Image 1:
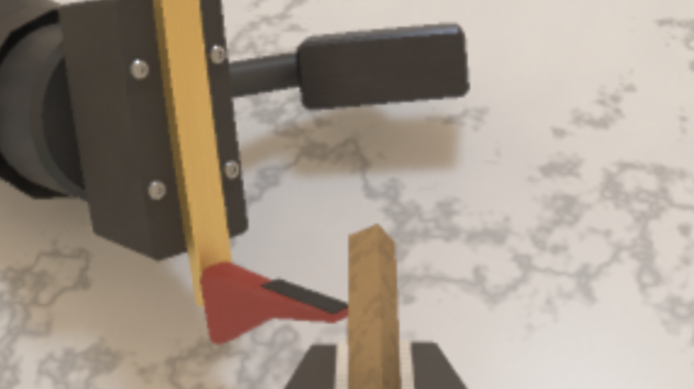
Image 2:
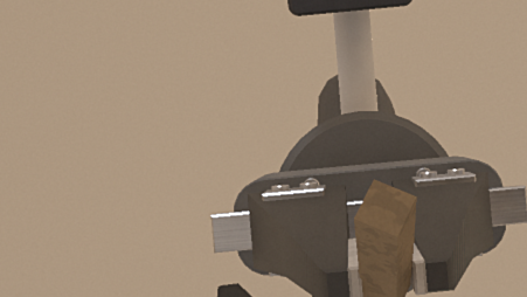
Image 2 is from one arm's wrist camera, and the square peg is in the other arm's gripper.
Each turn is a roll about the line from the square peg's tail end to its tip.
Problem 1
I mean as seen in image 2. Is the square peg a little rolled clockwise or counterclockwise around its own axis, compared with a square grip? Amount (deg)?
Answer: clockwise, 30°
